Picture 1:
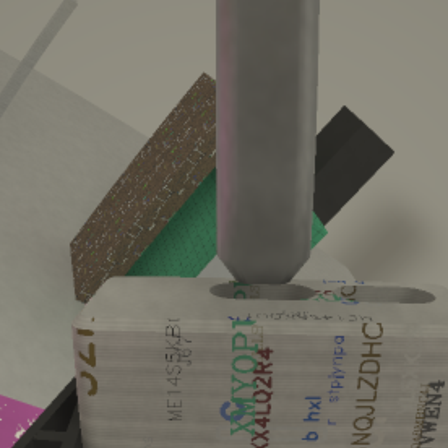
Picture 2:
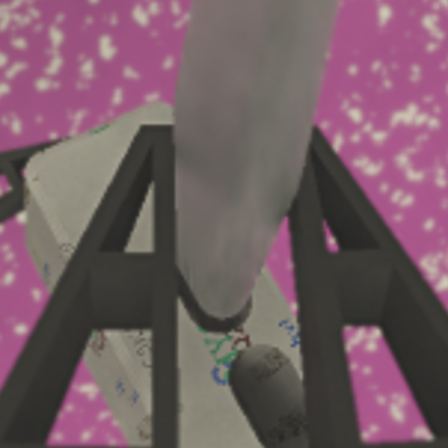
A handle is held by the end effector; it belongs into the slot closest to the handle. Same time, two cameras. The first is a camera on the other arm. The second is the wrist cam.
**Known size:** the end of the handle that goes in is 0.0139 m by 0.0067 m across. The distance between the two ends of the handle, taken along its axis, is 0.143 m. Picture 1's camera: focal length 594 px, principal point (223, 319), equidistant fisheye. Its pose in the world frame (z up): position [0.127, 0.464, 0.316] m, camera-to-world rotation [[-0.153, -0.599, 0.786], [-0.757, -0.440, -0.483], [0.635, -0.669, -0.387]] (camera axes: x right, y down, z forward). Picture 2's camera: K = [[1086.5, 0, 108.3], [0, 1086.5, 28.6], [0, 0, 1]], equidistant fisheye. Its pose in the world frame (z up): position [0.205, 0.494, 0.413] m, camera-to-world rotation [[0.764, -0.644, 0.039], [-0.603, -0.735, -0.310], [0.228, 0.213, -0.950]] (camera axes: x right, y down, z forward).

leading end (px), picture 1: (263, 279)
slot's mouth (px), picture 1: (262, 291)
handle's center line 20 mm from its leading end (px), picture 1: (266, 147)
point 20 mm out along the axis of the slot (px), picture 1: (266, 158)
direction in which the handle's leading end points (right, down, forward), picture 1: [0.00, 0.90, 0.44]
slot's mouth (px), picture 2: (205, 277)
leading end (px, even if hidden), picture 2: (207, 274)
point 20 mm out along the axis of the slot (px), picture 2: (232, 236)
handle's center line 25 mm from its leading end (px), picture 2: (216, 231)
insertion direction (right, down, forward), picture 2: [-0.07, 0.45, 0.89]
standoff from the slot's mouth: 2 mm
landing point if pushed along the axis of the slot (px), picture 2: (205, 278)
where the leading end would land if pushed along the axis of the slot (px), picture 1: (262, 291)

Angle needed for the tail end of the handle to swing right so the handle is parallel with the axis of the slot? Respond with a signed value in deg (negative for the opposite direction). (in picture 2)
7

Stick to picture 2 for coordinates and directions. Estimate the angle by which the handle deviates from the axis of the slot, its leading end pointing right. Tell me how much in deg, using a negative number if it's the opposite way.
7

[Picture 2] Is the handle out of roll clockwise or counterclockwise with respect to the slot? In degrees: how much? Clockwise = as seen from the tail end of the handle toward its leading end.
0 degrees

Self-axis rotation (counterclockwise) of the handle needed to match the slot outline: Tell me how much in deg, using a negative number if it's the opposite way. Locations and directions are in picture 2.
0

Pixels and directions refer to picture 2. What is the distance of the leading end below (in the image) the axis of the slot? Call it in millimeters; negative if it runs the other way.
0

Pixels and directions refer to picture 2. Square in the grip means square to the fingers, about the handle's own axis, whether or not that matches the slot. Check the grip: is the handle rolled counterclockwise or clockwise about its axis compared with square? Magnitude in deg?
28 degrees counterclockwise

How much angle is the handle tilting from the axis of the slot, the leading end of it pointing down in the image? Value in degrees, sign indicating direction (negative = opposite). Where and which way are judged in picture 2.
-3

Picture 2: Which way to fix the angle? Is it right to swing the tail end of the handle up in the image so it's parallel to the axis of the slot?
yes

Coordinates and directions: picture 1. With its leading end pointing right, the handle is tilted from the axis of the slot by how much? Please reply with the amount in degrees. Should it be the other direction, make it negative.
0
